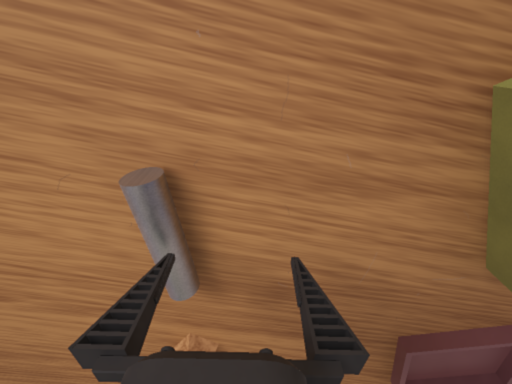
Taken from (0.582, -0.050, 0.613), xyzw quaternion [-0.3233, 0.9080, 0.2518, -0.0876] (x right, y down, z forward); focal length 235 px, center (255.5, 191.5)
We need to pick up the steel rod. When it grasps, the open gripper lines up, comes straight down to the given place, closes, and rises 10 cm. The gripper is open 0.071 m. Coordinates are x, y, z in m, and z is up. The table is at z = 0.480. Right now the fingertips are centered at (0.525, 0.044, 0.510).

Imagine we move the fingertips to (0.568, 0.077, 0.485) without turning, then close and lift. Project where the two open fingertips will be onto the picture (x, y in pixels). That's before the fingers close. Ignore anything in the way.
(107, 228) and (208, 231)

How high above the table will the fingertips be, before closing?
0.005 m

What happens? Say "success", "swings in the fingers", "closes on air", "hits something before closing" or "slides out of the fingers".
success

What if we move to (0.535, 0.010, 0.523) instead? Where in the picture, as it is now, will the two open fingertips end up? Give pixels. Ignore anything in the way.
(182, 228) and (326, 233)

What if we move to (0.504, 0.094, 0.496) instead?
(172, 290) and (263, 293)
